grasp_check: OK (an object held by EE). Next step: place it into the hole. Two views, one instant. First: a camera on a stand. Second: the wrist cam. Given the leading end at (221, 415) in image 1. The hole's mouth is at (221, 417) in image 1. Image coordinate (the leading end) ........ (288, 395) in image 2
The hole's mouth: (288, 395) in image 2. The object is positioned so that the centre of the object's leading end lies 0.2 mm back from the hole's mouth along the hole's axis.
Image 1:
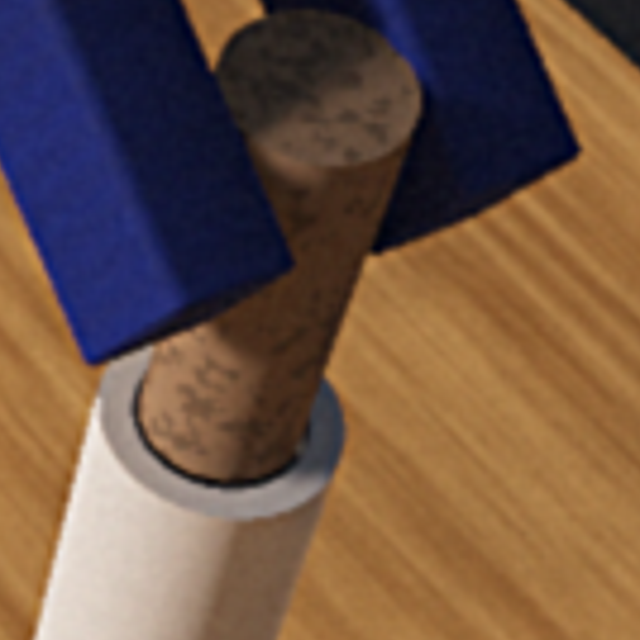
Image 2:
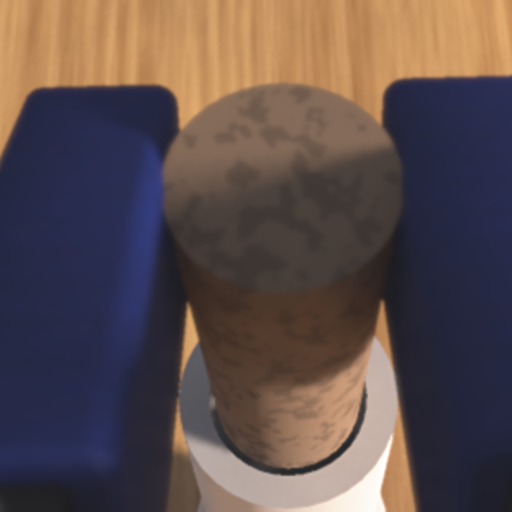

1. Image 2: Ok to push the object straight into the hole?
Yes. It's lined up and straight, so slide it straight in.
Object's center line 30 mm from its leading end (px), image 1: (296, 159)
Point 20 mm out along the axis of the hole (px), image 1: (270, 253)
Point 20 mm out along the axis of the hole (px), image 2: (285, 302)
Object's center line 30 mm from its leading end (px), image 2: (283, 240)
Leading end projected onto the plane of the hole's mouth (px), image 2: (288, 396)
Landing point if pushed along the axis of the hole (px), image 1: (221, 416)
